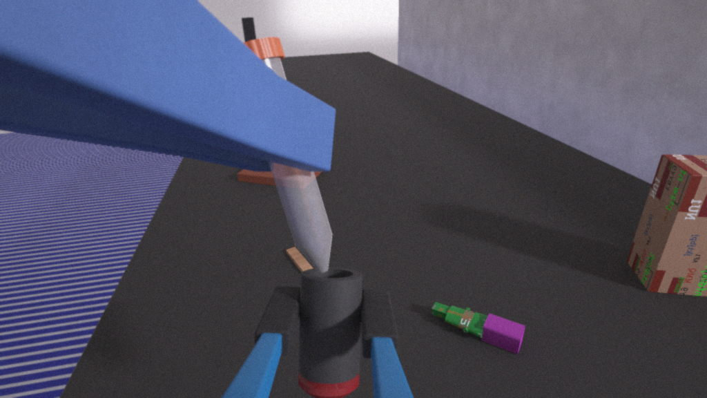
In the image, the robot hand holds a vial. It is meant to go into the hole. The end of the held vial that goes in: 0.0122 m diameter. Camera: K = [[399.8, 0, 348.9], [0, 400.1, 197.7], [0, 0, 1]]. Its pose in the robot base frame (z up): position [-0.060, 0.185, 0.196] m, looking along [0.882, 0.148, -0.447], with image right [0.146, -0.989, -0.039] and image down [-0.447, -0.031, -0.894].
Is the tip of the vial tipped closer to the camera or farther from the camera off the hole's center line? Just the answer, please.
Farther
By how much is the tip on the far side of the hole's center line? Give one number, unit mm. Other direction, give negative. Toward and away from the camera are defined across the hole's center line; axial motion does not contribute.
-5.1
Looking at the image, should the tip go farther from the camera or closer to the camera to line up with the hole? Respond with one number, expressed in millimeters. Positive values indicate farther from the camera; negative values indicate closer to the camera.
5.1
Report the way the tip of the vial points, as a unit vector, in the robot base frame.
[-0.18, -0.26, -0.95]
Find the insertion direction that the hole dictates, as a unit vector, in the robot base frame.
[-0.43, 0.00, -0.90]
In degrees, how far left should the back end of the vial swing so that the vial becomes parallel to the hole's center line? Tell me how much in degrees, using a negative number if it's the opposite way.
-17
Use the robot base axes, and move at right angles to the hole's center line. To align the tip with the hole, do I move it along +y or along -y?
-y
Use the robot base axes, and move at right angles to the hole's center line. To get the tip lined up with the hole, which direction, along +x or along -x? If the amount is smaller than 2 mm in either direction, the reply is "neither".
+x
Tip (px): (323, 270)
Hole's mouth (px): (331, 273)
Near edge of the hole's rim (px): (331, 278)
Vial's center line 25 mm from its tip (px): (301, 198)
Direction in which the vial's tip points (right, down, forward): [0.26, 0.94, 0.22]
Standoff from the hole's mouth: 1.9 mm
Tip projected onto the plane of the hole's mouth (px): (323, 276)
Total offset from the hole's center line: 5.8 mm
